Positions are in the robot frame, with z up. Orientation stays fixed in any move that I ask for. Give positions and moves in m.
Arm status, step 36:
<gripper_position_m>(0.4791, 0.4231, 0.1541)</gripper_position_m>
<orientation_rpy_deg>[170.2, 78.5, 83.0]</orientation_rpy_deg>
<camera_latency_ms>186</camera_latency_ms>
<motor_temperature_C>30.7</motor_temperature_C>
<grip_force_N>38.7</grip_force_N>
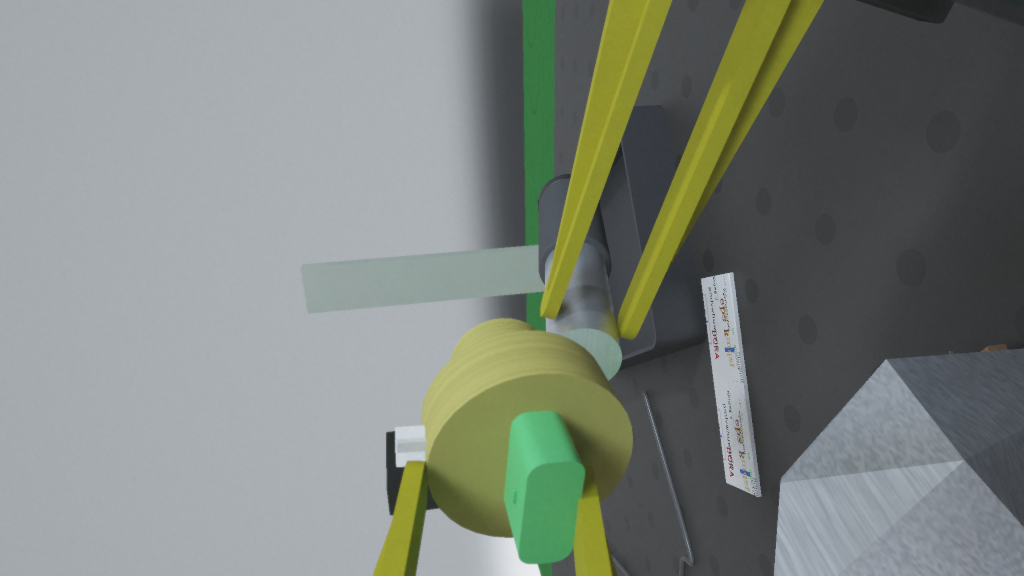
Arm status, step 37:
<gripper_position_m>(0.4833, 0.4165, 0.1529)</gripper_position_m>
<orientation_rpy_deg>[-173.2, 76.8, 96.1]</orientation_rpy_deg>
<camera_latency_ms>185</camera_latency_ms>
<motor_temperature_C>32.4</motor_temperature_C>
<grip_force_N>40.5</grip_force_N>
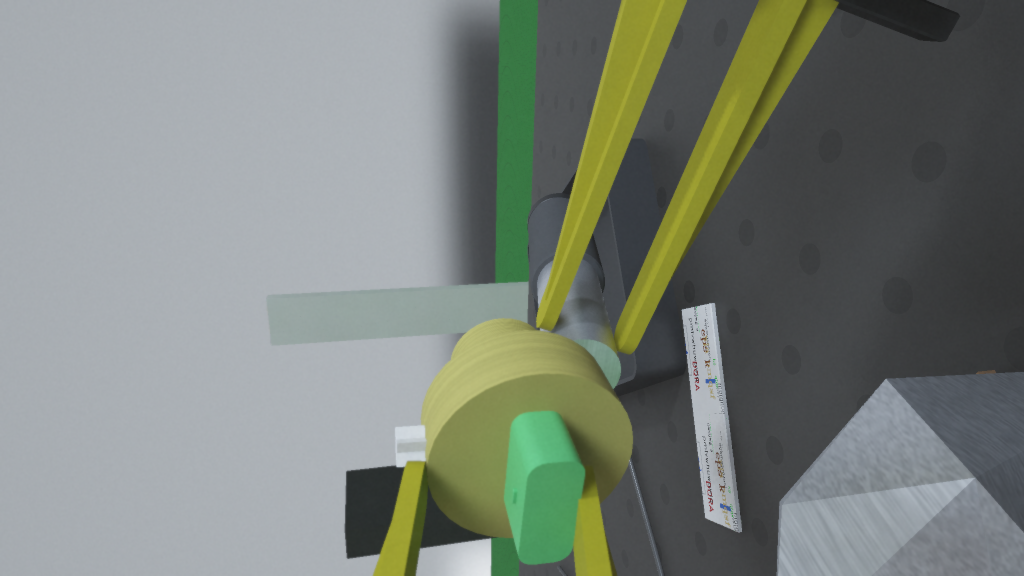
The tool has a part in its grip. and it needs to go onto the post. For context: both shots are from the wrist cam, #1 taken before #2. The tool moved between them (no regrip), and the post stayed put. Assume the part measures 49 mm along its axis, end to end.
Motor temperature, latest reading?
32.4 C
